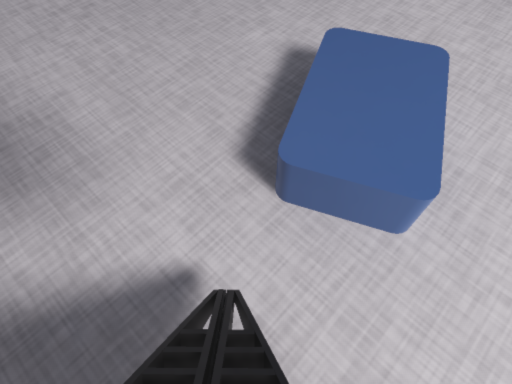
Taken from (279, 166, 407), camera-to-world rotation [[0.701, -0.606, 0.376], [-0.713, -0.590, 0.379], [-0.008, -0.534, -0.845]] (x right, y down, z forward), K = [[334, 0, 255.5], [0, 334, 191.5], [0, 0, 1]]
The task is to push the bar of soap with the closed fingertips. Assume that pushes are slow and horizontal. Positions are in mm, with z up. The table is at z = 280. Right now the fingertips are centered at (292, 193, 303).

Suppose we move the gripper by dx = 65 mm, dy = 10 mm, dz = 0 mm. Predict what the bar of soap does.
It slides along with almost no turn.

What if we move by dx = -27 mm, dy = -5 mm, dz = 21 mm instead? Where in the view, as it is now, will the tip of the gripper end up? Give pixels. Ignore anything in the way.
(145, 375)

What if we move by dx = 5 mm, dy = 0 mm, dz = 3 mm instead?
(237, 281)

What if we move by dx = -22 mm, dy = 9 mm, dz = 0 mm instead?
(152, 326)

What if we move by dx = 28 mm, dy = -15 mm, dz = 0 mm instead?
(322, 266)
